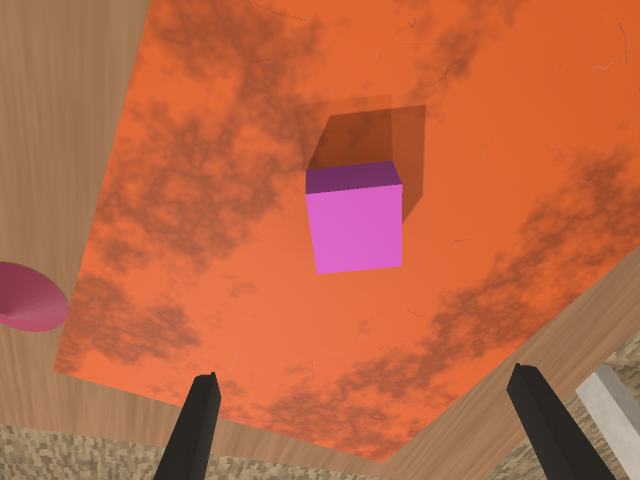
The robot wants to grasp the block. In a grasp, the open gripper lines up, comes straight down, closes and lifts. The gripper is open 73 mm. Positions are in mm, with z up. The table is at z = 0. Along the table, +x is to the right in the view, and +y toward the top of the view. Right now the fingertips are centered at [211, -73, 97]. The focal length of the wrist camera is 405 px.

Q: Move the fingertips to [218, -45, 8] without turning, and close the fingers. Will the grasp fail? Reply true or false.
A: true
